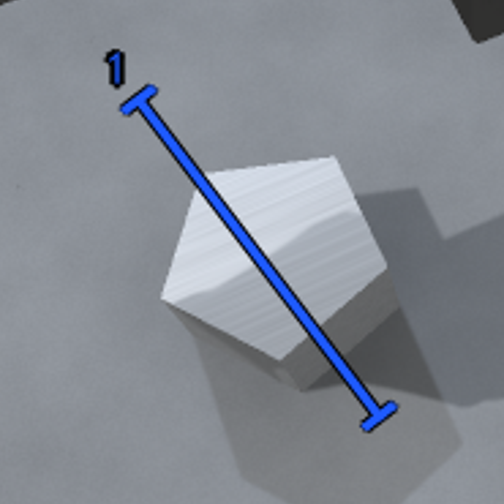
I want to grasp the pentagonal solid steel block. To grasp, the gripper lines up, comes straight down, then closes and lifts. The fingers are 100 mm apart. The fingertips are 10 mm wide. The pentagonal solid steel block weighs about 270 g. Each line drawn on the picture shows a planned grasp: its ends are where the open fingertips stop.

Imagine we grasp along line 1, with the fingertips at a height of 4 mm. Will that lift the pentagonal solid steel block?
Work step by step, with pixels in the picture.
Open fingertips: [138, 99] and [379, 416]
Way in: clear.
The fingers overlap it by 19 mm from their tips.
Width at the pads: 44 mm
Once gripped, the pads press on it head-on.
Weight: about 270 g
Center of mass: [284, 270], 3 mm horizontally from the middle of where it's gripped
The pads can hold that.
Answer: Yes.
